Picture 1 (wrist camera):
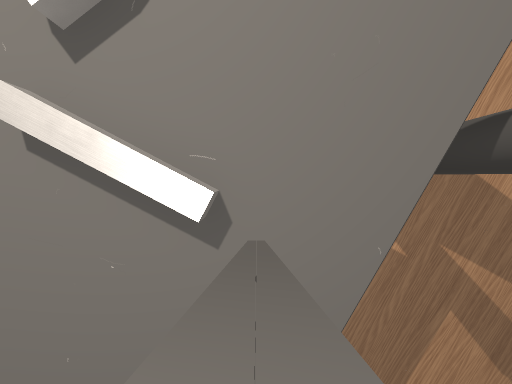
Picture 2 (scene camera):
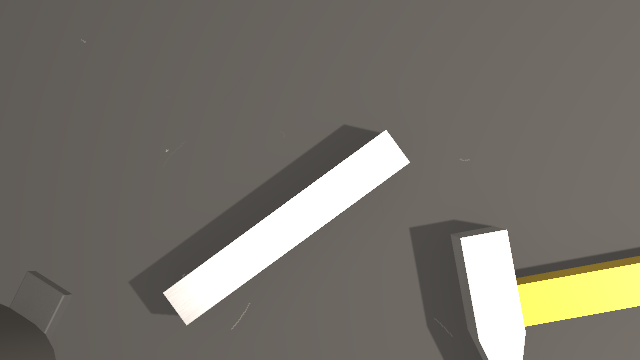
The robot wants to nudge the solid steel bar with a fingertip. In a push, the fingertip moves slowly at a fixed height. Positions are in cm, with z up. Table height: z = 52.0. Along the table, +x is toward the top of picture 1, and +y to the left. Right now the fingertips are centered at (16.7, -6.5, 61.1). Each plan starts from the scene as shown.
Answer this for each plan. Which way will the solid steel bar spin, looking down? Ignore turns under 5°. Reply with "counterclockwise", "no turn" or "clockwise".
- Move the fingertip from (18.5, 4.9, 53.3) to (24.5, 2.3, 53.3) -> counterclockwise
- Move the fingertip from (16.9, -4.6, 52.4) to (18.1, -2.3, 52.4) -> no turn
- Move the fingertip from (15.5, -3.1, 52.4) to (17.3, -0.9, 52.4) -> no turn
